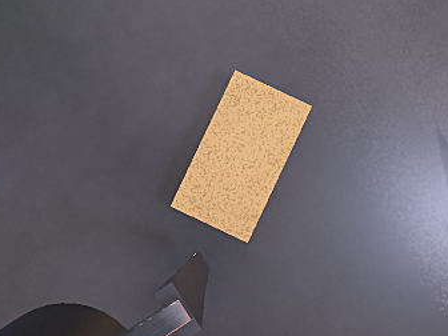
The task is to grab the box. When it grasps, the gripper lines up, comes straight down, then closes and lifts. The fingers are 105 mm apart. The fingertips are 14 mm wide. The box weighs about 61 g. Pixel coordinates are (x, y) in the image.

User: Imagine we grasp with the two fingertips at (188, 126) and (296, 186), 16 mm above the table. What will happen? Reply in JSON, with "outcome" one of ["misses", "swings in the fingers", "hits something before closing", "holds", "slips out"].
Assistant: {"outcome": "holds"}
